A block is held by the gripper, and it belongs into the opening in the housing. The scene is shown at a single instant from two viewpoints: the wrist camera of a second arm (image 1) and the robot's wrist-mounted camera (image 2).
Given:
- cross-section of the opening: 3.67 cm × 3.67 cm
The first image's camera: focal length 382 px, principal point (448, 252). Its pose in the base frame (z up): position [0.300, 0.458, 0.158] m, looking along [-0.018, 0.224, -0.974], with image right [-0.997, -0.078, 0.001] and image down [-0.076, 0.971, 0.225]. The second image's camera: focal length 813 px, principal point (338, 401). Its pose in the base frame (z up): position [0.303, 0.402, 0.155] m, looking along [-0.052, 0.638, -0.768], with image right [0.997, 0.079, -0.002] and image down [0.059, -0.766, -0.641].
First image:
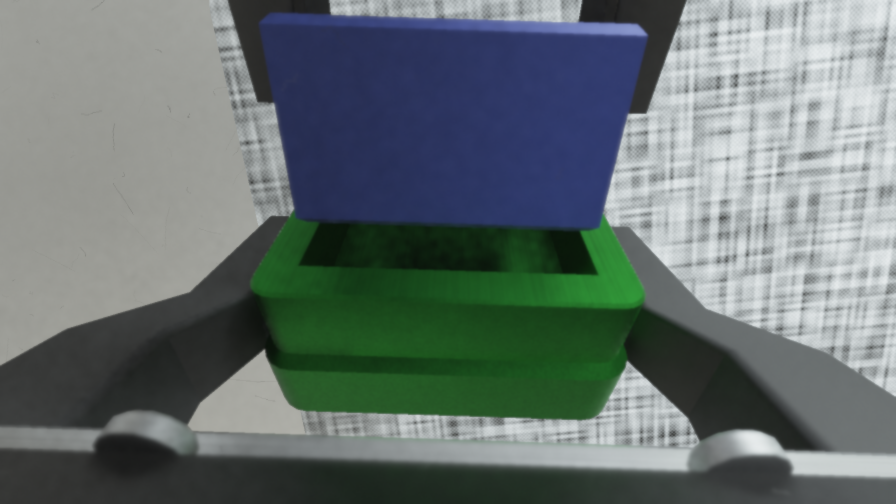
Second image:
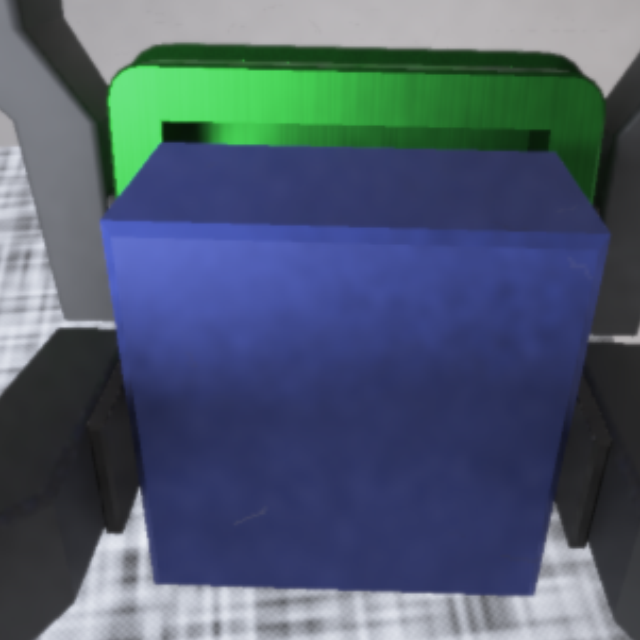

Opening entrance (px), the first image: (450, 193)
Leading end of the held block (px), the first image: (449, 179)
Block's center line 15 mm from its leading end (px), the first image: (452, 72)
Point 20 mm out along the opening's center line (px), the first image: (455, 55)
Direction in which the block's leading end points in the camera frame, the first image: [-0.03, 0.86, 0.50]
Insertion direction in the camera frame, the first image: [-0.02, 0.78, 0.63]
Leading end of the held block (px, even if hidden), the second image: (351, 319)
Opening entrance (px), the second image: (349, 312)
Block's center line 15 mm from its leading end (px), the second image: (349, 401)
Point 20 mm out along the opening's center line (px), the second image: (346, 389)
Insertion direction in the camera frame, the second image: [0.02, -0.41, 0.91]
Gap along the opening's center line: 2.7 mm
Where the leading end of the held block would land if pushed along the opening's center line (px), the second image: (352, 311)
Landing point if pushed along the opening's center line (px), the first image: (449, 194)
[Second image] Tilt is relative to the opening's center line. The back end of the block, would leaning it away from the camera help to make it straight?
No
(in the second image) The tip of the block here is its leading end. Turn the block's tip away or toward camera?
away
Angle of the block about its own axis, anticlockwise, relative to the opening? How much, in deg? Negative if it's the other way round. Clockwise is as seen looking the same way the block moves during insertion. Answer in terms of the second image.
0
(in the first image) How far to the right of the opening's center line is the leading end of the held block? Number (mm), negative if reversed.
-0.3
